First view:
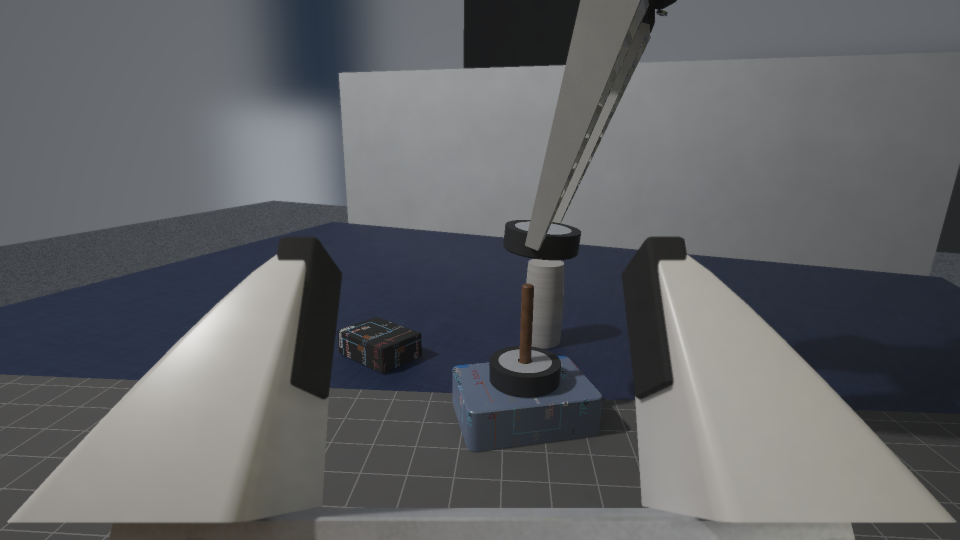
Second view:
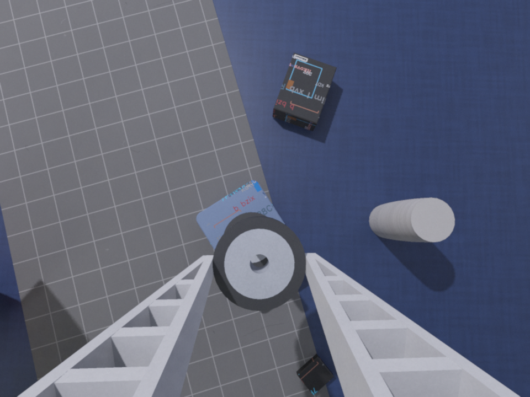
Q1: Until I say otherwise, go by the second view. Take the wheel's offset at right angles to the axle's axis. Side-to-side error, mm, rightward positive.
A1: 5 mm

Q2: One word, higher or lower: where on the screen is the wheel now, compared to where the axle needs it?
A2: lower

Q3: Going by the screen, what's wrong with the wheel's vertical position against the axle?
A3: It's low

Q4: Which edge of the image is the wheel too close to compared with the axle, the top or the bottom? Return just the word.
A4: bottom

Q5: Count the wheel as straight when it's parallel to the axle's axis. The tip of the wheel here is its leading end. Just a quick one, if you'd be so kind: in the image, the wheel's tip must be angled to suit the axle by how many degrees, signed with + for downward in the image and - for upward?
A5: +4°

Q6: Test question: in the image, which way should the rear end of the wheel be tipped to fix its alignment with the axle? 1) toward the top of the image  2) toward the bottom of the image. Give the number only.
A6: 1
